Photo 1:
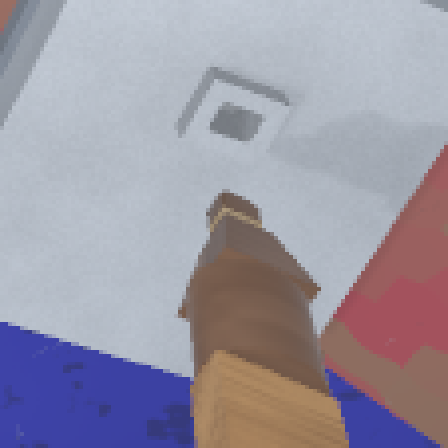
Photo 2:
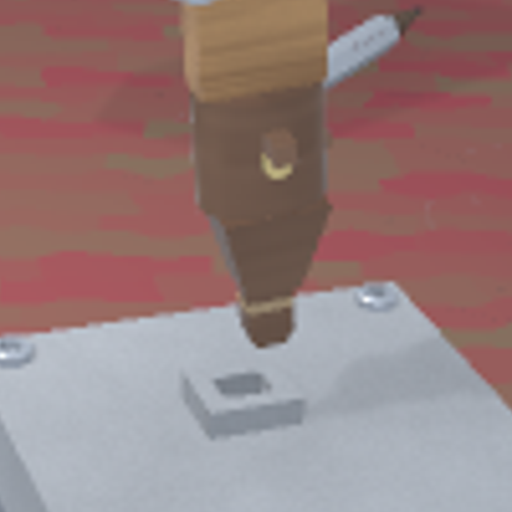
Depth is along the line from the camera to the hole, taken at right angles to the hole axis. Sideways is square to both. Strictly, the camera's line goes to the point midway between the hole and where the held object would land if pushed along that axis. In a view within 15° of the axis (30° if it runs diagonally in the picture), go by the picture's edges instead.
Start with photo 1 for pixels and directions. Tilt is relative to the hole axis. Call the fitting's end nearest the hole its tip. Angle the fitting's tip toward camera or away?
toward

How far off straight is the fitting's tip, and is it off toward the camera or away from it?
3°, away from the camera

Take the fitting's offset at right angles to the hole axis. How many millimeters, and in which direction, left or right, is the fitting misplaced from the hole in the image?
5.0 mm, left

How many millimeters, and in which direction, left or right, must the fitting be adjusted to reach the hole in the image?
5.0 mm, right

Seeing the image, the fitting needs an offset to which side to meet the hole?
The right

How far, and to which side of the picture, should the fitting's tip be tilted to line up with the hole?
6° to the left

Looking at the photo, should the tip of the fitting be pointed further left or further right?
It should be pointed further left.

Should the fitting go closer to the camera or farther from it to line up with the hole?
Closer

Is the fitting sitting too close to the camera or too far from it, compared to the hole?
Too far

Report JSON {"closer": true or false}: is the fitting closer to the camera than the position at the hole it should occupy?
{"closer": false}
